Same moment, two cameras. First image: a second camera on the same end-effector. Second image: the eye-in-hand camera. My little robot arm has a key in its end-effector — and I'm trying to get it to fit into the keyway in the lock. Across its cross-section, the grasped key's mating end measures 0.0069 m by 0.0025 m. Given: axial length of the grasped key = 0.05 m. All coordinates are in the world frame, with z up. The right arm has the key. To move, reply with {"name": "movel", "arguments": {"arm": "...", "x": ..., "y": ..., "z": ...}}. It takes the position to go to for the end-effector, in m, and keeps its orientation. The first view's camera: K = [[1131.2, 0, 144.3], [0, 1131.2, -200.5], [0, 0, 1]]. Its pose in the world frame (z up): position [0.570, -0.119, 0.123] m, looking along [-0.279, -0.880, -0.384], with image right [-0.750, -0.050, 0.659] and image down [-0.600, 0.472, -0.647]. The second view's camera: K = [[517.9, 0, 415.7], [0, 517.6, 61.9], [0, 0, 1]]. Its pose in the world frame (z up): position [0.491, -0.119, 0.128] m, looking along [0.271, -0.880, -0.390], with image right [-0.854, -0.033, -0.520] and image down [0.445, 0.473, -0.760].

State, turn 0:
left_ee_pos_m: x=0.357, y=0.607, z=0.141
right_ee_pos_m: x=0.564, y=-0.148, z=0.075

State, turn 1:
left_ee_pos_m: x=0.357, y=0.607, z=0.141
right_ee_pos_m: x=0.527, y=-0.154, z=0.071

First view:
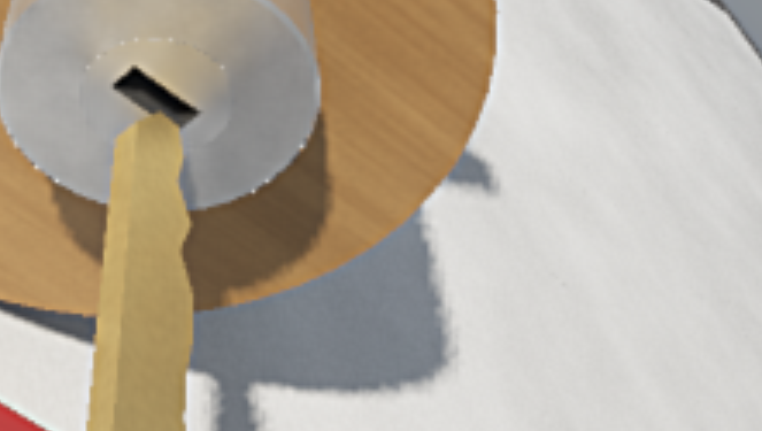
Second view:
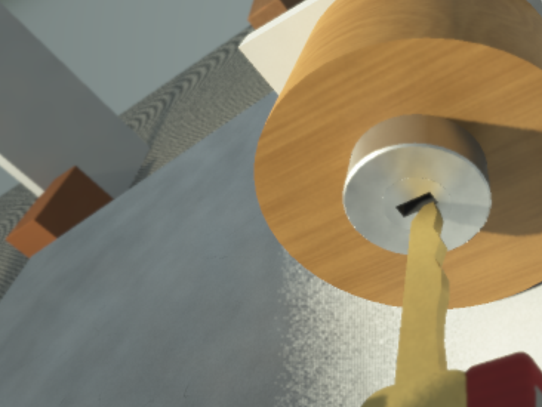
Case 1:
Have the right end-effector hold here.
{"name": "movel", "arguments": {"arm": "right", "x": 0.527, "y": -0.154, "z": 0.071}}
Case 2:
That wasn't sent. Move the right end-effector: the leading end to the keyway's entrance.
{"name": "movel", "arguments": {"arm": "right", "x": 0.529, "y": -0.154, "z": 0.073}}
